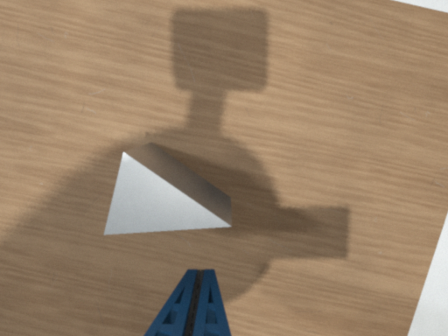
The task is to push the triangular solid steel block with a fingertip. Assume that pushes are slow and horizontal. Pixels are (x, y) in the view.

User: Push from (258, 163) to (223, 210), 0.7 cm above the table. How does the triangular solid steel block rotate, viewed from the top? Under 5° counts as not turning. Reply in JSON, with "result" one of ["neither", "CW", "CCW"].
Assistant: {"result": "CW"}
